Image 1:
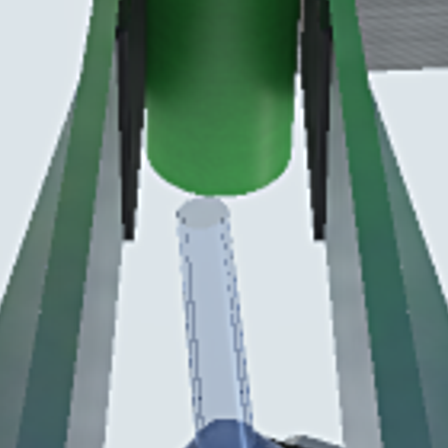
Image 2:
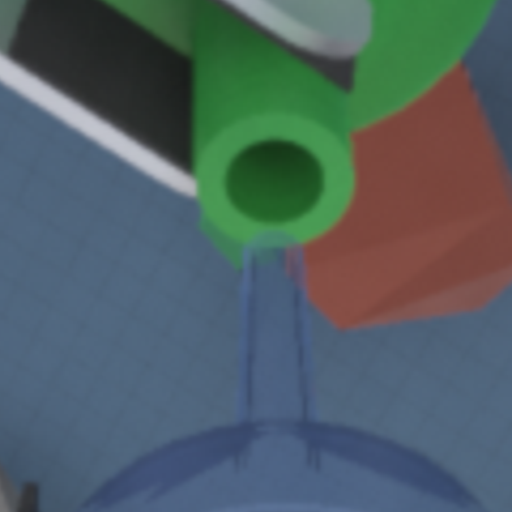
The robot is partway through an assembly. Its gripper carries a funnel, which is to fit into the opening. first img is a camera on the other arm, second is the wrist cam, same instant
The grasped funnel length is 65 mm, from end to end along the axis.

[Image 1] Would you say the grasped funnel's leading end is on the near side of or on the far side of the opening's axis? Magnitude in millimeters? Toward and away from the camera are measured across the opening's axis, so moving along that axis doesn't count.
0.6 mm to the far side
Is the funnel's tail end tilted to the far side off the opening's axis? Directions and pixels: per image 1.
no
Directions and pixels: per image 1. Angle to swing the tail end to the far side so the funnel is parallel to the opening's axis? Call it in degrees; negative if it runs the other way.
4.8
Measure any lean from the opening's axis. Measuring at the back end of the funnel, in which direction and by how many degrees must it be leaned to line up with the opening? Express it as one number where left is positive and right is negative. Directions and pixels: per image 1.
+5.7°
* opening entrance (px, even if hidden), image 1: [218, 147]
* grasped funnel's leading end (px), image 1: [202, 212]
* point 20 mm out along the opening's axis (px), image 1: [214, 285]
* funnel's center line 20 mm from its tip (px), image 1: [216, 351]
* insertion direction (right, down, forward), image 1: [0.02, -0.81, -0.58]
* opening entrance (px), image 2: [274, 182]
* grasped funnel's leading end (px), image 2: [273, 256]
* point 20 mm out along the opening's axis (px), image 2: [280, 310]
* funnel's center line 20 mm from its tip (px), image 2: [275, 369]
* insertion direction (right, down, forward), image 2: [-0.03, -0.72, 0.69]
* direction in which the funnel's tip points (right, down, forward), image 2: [-0.02, -0.62, 0.78]
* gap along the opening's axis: 9.7 mm
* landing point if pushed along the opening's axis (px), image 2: [270, 196]
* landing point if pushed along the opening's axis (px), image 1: [203, 143]
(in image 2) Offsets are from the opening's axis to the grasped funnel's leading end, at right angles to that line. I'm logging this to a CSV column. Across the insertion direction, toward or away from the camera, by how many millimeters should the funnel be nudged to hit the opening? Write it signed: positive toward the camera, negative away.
1.6
